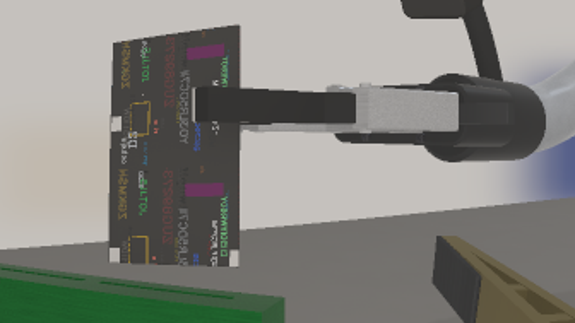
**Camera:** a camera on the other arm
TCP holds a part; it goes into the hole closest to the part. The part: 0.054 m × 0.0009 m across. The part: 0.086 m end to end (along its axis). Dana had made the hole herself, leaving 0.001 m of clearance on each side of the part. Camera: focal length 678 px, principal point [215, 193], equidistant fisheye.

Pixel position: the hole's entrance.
[162, 289]

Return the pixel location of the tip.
[170, 264]

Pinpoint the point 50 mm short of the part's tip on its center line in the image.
[171, 127]

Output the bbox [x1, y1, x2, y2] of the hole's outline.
[97, 281, 234, 298]

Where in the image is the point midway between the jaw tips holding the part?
[166, 106]

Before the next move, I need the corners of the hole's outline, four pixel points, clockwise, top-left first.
[97, 282], [102, 281], [234, 297], [231, 298]

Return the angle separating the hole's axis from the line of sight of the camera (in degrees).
76.8°

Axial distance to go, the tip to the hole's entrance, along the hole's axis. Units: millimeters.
9.3 mm

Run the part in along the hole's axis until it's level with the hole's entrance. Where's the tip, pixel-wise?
[170, 290]

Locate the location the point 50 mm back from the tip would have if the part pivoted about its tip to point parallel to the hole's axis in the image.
[169, 126]

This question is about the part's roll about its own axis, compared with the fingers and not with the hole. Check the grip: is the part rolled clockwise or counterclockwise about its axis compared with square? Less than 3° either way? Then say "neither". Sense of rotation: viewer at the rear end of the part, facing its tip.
Counterclockwise

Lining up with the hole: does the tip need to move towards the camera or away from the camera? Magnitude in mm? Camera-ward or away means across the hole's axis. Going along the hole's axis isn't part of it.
Hard to tell from this view: probably between 5.0 mm towards and 6.0 mm away. A closer look or another angle would help.

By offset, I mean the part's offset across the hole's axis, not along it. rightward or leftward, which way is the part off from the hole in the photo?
rightward

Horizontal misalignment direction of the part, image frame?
right

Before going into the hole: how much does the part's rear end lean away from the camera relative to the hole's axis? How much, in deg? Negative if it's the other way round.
8.4

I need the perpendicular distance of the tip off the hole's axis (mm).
2.9 mm
